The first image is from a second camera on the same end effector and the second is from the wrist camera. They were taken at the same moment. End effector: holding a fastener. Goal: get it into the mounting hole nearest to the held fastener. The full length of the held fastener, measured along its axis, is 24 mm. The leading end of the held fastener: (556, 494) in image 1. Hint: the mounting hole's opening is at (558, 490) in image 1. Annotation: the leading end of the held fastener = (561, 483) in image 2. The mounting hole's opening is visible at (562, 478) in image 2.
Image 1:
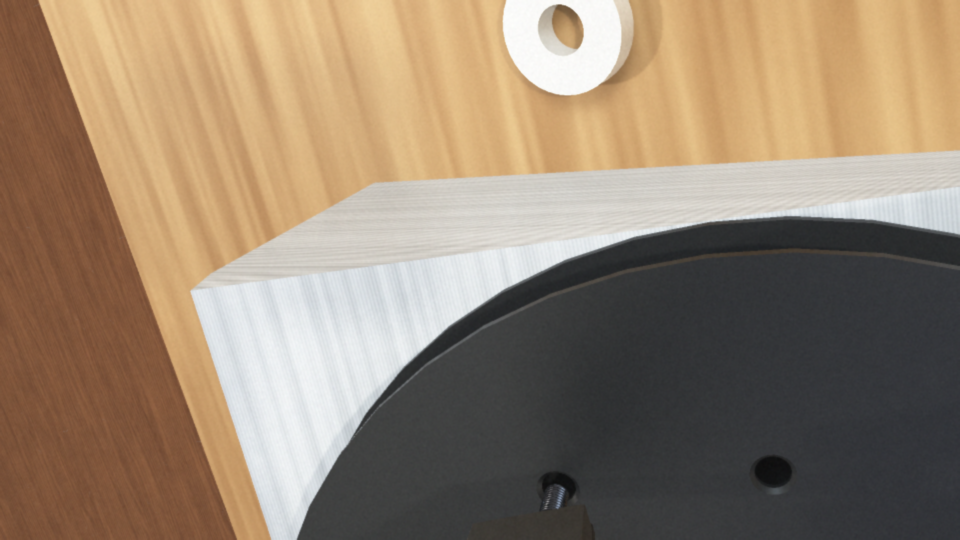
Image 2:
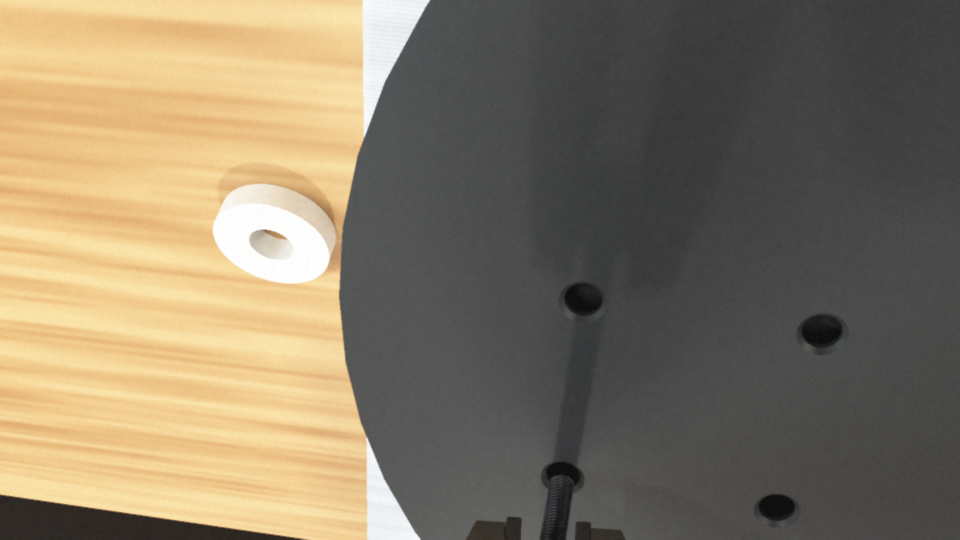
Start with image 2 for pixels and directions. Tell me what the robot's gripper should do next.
It's lined up and straight, so push it straight in.
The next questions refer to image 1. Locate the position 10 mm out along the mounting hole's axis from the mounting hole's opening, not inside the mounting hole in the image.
(547, 526)
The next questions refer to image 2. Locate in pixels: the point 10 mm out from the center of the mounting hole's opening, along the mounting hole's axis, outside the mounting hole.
(555, 522)
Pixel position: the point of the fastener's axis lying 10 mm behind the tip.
(554, 528)
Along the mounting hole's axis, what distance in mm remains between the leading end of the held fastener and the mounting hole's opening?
1.3 mm
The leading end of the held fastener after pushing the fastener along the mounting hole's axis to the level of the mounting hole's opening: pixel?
(562, 478)
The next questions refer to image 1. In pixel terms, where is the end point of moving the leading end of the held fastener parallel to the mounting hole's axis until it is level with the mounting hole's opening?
(558, 490)
